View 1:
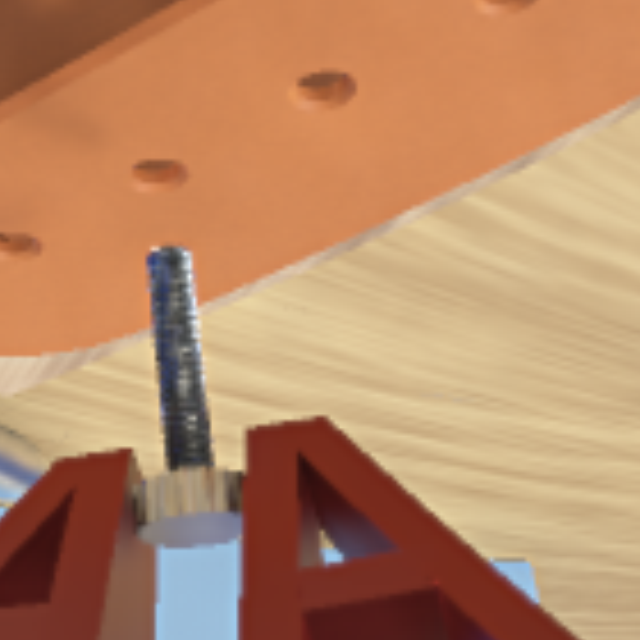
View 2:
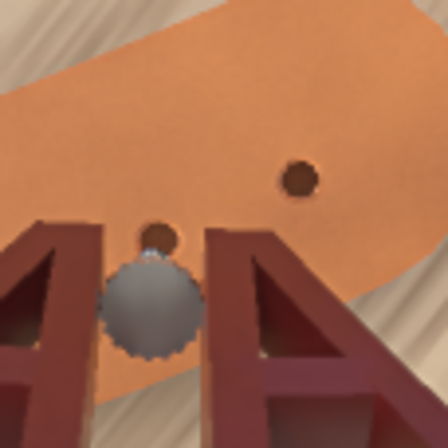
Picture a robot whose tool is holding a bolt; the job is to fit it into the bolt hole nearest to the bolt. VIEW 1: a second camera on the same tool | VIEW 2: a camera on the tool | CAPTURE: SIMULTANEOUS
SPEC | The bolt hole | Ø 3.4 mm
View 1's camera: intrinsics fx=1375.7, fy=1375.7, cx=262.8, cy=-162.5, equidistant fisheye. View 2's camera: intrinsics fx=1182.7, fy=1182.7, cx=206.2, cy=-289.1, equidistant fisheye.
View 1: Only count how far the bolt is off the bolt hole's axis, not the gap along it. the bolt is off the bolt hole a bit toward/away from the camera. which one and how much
toward, 1 mm
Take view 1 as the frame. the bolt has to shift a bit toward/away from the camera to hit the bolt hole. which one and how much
away, 1 mm
